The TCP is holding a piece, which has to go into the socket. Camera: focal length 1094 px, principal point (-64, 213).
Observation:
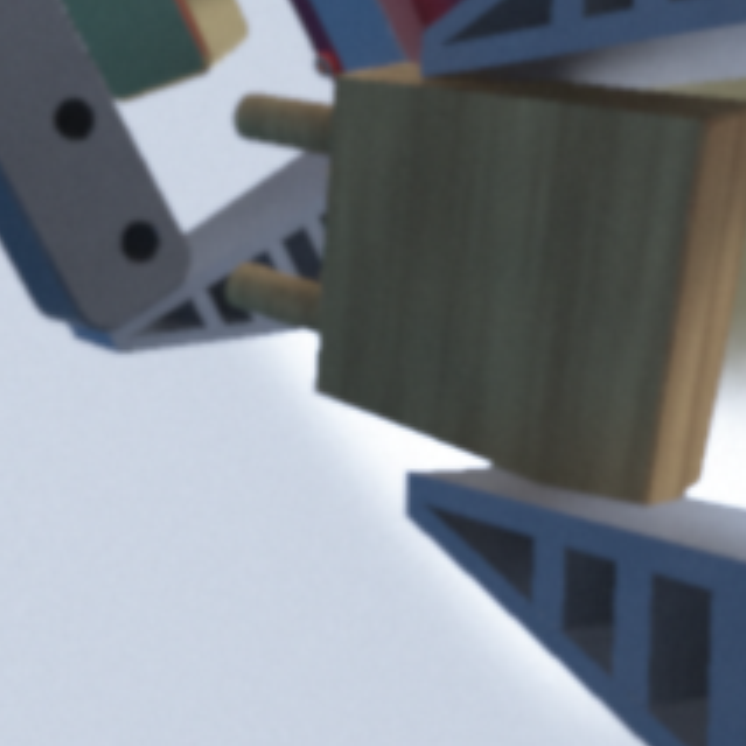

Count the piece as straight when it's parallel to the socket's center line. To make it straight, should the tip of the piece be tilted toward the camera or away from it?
The tip should be tilted 17° away from the camera.
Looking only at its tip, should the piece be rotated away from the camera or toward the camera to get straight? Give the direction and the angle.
Away from the camera, 17°
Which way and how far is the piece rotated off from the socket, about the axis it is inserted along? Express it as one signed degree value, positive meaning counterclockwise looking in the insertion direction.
-22°
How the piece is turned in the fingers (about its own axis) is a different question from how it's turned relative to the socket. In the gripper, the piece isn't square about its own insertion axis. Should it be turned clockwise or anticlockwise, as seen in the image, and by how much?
clockwise, 14°
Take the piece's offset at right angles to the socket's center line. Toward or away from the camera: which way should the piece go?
Toward the camera
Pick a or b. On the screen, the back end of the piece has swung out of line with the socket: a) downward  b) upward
a
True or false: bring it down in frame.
False
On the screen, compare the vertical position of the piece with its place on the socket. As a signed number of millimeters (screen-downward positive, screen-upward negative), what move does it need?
-3.2 mm
